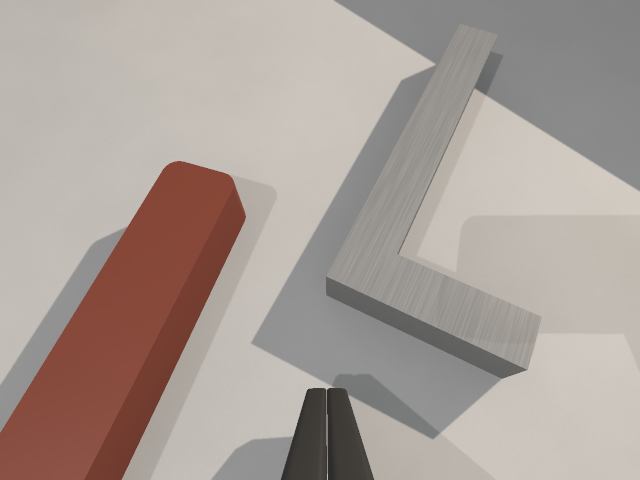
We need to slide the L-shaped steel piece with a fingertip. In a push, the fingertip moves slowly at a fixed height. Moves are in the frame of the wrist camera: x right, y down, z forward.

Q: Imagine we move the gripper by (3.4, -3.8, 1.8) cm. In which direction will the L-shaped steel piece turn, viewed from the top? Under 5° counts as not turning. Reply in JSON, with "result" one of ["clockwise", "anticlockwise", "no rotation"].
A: {"result": "anticlockwise"}

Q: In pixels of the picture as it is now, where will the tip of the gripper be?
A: (431, 263)

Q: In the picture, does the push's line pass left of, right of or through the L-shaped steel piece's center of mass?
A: Right of it

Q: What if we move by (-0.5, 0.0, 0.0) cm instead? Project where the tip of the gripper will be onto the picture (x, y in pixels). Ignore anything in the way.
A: (309, 404)
